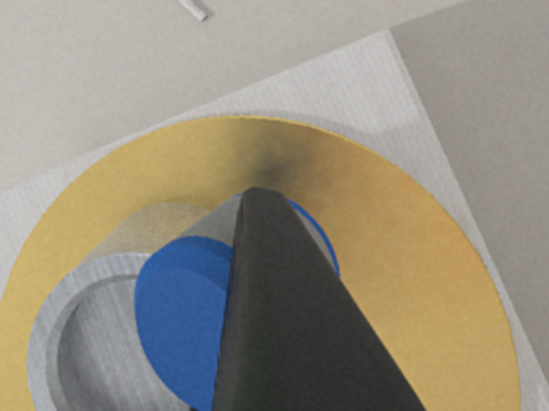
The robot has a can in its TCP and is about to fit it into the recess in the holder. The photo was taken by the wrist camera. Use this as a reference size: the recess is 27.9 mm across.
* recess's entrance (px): (133, 367)
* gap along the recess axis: 4 mm
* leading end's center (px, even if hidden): (276, 255)
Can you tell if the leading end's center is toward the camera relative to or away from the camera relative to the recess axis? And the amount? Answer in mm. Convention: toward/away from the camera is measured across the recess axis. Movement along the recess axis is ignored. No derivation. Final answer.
toward, 27 mm
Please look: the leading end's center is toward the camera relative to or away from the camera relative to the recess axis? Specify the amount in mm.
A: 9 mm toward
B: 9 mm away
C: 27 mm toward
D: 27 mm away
C
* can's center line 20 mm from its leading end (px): (206, 327)
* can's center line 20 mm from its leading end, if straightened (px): (274, 311)
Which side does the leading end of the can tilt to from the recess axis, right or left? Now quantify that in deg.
right, 21.0 deg
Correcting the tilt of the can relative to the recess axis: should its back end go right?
yes
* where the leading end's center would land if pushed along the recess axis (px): (276, 246)
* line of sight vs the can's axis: 38.7 deg
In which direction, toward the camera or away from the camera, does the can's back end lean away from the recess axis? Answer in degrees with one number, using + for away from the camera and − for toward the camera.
18.4
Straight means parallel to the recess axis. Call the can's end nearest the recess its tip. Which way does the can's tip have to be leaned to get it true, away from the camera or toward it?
Away
